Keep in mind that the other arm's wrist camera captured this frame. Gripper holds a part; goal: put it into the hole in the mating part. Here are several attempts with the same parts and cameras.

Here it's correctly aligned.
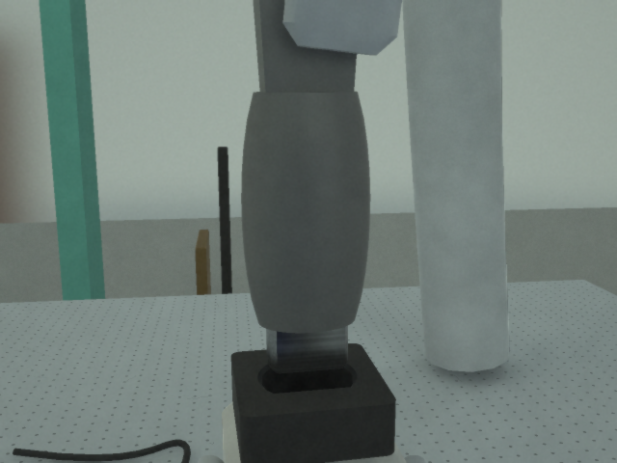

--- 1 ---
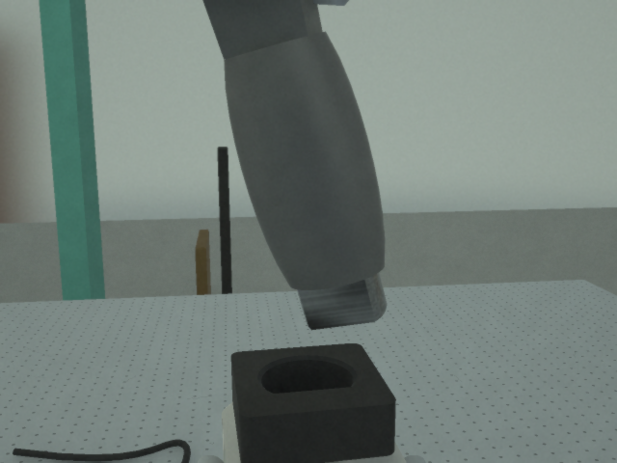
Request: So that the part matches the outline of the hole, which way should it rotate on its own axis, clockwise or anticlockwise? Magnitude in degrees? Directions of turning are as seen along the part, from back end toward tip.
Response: 26° anticlockwise
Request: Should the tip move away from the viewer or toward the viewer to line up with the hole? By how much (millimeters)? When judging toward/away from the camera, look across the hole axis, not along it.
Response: 0.1 mm away
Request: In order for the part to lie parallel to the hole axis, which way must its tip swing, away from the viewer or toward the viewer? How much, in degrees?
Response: 2° toward
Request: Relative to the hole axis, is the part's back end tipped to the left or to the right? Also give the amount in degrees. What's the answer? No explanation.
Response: 15° left

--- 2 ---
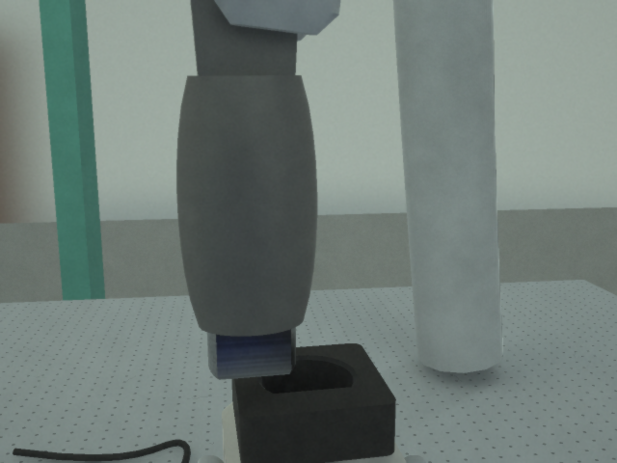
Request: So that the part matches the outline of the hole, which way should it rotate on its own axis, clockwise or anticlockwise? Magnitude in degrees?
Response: 0°
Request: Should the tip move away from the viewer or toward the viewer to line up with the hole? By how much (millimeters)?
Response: 4.8 mm away
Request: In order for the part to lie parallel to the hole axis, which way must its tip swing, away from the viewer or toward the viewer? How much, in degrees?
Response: 0°
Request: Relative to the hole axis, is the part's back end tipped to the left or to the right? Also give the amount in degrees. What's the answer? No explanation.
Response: 0°

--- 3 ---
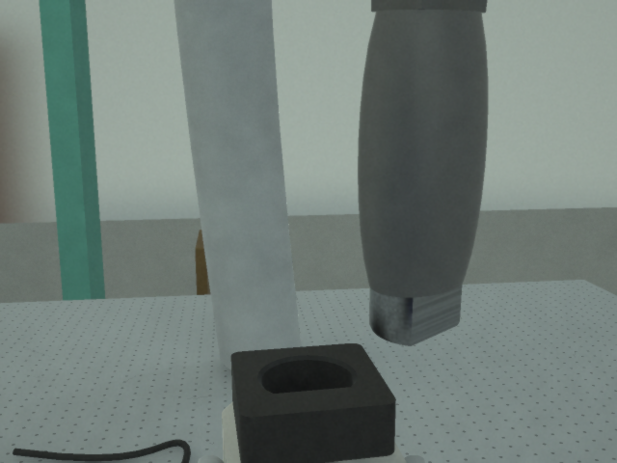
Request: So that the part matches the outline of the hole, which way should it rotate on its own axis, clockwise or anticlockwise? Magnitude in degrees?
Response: 31° clockwise
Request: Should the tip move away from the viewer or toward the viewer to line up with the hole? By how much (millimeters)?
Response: 7.2 mm away
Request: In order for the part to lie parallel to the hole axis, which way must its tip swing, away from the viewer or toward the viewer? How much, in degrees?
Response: 3° toward
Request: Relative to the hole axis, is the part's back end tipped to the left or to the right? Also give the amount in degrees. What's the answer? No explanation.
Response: 0°

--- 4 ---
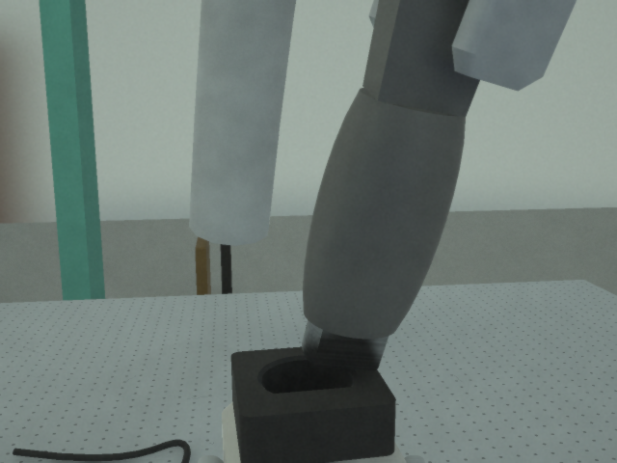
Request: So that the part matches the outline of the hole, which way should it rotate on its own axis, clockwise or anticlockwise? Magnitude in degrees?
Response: 2° clockwise
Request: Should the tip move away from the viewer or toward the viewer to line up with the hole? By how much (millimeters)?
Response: 0.9 mm toward
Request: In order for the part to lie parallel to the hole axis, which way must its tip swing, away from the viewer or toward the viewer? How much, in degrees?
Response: 11° toward
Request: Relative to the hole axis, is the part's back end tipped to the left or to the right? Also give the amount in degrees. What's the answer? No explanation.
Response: 13° right

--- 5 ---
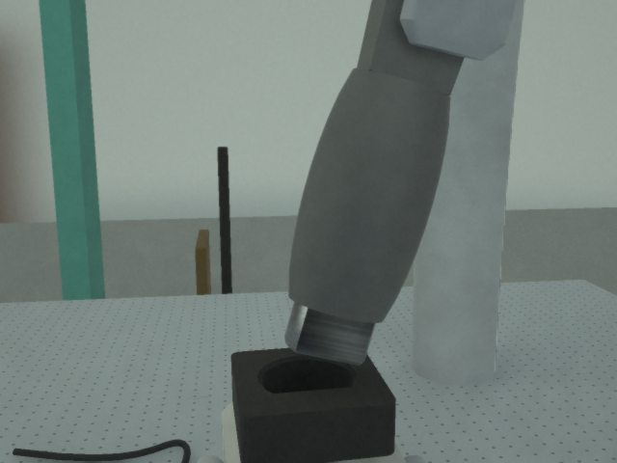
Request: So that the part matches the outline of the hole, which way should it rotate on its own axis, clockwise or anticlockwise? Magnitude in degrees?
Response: 0°
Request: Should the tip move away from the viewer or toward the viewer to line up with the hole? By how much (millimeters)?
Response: 2.0 mm away
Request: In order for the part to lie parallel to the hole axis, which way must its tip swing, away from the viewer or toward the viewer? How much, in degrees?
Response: 6° away
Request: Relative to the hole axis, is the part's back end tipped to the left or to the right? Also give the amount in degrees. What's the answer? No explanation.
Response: 16° right
